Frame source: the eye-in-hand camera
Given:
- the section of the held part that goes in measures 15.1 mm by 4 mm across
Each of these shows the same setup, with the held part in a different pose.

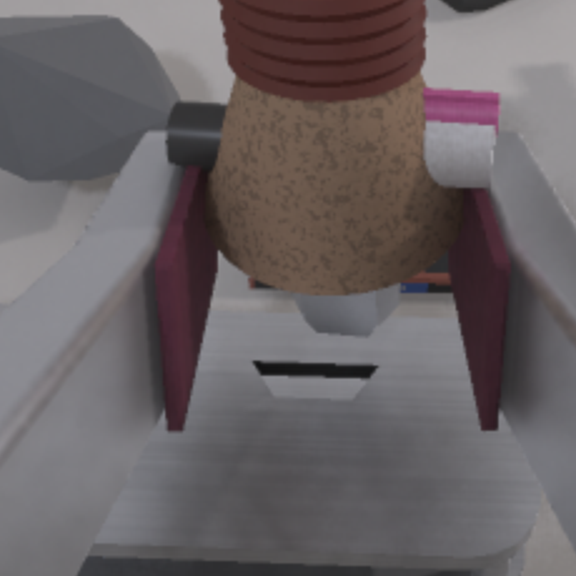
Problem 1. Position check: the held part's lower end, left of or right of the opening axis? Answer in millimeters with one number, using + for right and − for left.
4.1
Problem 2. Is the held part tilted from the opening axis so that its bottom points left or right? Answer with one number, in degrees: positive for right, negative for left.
3
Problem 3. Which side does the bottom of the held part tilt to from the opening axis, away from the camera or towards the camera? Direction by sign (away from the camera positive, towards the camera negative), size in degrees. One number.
0
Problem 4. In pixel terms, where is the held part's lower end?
x=343, y=326
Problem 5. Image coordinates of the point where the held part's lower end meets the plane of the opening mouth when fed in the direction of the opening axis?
x=343, y=358
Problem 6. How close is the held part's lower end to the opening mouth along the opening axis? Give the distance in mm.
7.4 mm

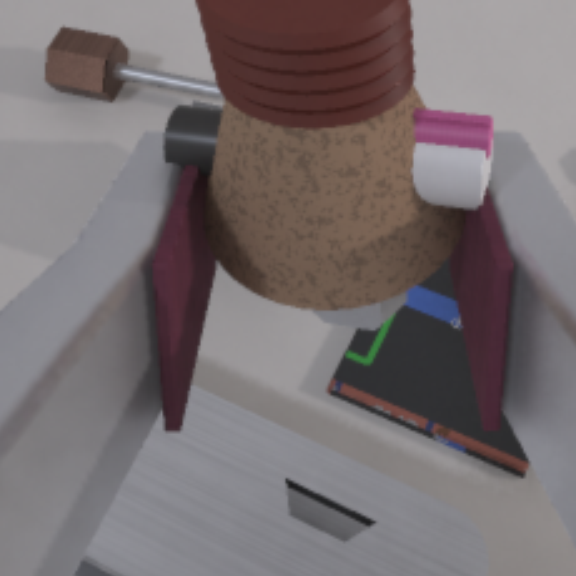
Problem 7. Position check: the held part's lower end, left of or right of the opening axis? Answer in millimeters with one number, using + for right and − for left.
1.7
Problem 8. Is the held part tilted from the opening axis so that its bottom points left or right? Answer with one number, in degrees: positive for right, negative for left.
8
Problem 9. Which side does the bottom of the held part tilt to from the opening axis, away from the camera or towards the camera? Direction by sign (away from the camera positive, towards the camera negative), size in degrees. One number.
1
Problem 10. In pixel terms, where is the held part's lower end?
x=352, y=318
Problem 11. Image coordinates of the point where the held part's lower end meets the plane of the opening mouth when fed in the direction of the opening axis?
x=335, y=492
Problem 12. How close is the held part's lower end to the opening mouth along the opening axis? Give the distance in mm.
56.9 mm

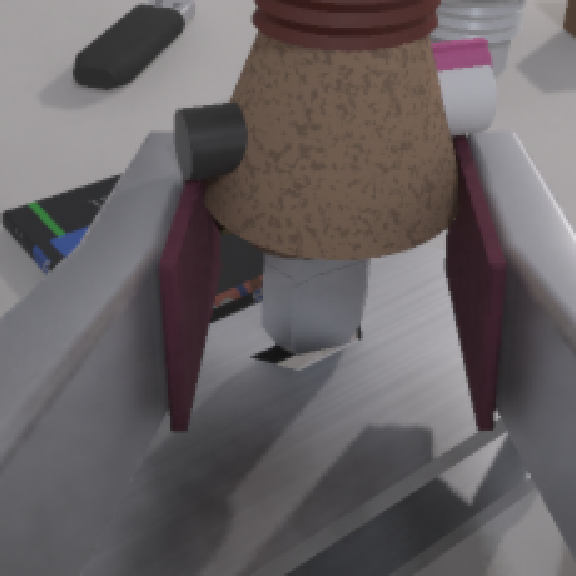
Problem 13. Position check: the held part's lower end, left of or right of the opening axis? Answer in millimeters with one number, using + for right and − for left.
0.0
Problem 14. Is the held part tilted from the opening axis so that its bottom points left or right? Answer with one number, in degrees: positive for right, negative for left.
-1
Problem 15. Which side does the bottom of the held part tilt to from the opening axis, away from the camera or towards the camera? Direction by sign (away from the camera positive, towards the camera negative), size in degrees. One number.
2
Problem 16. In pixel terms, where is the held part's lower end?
x=318, y=342
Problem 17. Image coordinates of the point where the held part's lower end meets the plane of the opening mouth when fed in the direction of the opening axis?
x=318, y=343
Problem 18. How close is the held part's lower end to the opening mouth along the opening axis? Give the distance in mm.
0.2 mm

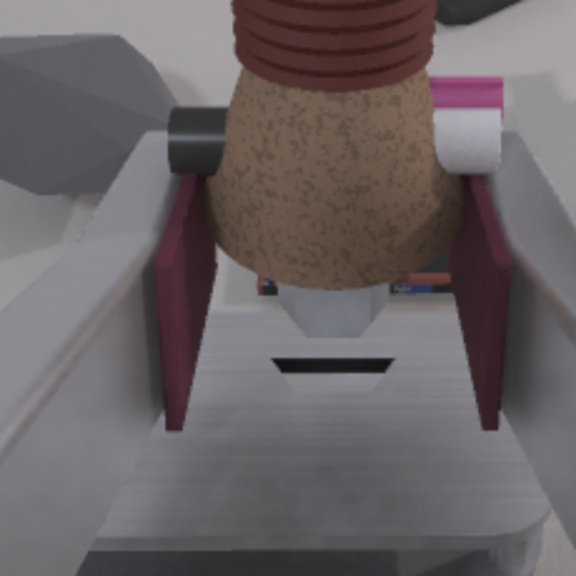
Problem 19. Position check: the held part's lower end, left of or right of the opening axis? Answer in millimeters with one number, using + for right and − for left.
0.0
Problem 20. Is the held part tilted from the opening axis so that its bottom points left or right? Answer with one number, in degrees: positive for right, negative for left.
0
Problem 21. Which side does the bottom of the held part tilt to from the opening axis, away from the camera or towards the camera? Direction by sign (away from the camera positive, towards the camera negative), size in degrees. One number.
0
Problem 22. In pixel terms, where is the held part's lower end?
x=333, y=329
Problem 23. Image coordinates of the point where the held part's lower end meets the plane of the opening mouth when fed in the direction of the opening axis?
x=333, y=374
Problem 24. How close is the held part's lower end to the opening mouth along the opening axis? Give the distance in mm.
10.1 mm

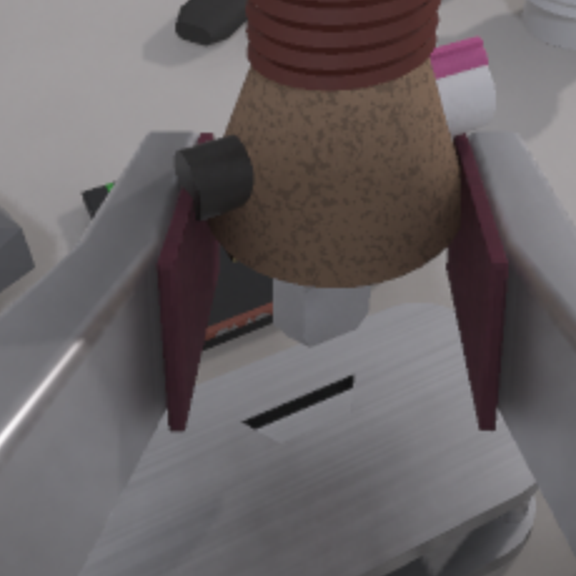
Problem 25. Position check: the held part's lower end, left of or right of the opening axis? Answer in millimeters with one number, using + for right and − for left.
3.2
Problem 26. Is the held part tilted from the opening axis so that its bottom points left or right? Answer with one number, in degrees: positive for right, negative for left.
-2
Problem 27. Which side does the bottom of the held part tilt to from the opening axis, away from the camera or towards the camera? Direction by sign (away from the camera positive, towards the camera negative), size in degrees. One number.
-1
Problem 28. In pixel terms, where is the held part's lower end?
x=328, y=330
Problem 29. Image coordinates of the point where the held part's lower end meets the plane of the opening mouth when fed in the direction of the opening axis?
x=328, y=392
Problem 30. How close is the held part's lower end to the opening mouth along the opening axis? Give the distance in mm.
13.9 mm

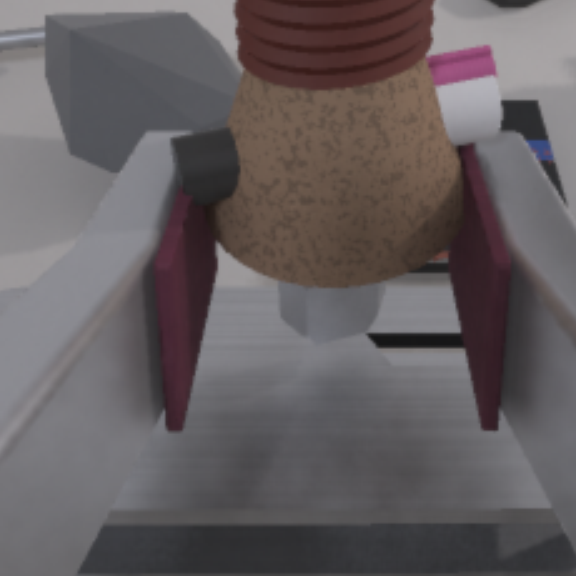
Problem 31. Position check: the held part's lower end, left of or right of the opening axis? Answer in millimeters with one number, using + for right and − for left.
-12.8
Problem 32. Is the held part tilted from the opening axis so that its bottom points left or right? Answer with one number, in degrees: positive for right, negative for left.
1
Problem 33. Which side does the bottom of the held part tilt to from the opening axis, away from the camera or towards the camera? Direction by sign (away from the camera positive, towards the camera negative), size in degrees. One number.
-1
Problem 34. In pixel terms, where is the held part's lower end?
x=338, y=330
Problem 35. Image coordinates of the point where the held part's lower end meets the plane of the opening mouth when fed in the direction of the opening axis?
x=338, y=355
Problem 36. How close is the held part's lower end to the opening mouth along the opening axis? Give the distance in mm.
5.3 mm

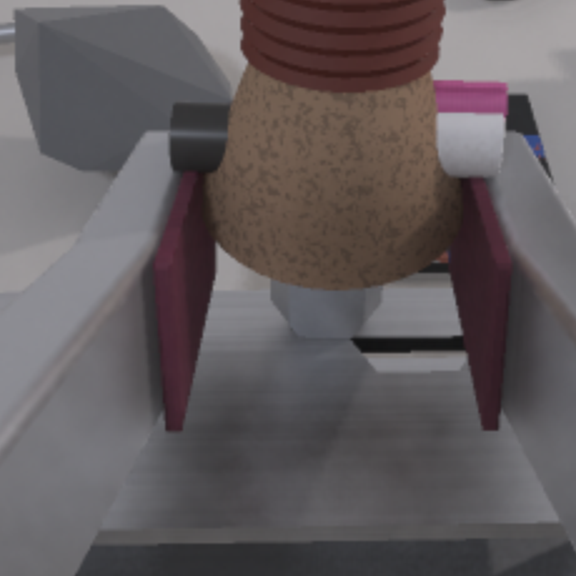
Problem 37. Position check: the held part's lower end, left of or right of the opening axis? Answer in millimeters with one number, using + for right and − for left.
-12.6
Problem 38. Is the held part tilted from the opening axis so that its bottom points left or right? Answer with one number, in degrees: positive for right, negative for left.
-2
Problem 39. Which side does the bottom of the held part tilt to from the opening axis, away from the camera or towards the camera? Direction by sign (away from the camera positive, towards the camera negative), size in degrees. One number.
0
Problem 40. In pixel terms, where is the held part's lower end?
x=325, y=329
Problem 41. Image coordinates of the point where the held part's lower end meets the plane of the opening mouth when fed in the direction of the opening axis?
x=325, y=331
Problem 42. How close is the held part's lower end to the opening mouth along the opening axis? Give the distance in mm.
0.4 mm

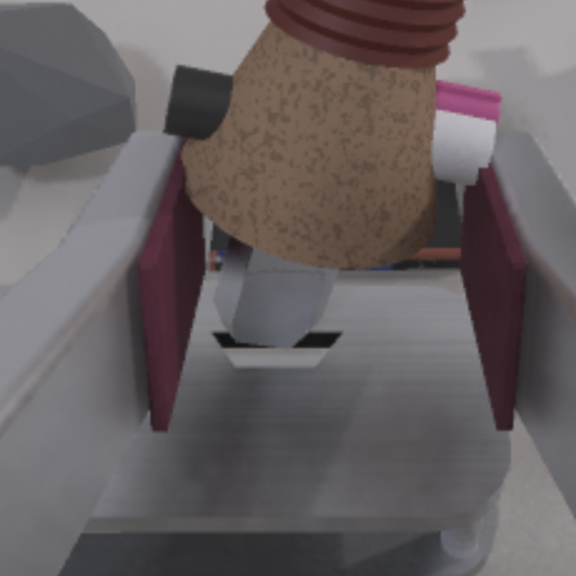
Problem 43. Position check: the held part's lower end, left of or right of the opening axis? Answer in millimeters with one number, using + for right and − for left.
-1.7
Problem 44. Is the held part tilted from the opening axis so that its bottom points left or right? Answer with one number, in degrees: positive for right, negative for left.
-16
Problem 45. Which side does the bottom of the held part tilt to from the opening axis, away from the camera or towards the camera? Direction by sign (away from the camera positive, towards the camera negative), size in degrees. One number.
-7
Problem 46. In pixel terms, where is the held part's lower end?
x=262, y=337
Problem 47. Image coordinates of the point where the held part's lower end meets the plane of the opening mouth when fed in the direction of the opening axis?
x=263, y=351
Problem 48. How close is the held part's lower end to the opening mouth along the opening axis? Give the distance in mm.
2.8 mm
